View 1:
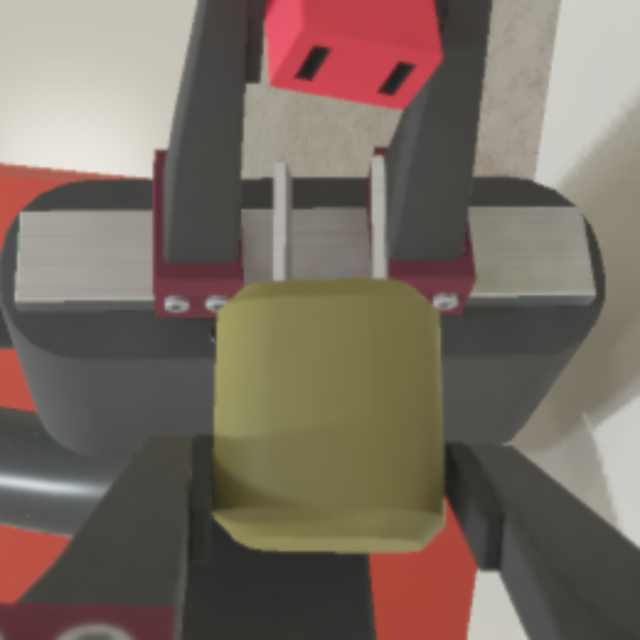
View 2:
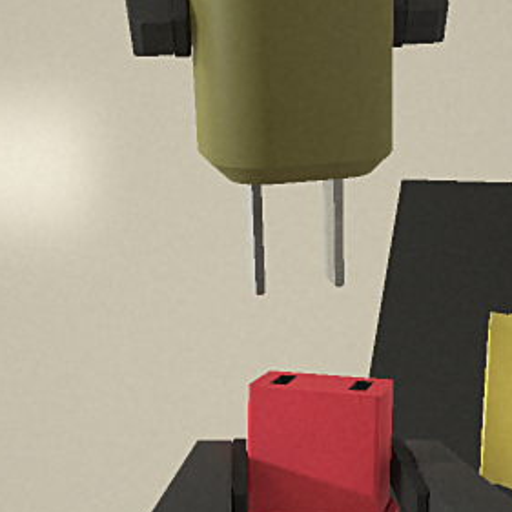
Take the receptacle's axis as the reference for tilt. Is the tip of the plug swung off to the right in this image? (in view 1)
Yes.
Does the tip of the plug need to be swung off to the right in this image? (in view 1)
No.
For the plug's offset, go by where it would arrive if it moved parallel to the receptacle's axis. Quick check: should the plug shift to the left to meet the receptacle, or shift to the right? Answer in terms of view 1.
It should shift to the right.
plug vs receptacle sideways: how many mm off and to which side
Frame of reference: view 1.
4.5 mm, left
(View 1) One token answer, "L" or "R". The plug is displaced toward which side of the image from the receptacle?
L
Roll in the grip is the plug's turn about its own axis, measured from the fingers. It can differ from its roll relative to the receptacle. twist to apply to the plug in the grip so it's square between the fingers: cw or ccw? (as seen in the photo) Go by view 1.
cw
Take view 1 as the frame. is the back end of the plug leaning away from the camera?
yes
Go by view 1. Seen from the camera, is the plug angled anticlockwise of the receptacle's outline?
Yes
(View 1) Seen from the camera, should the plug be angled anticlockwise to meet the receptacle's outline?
No
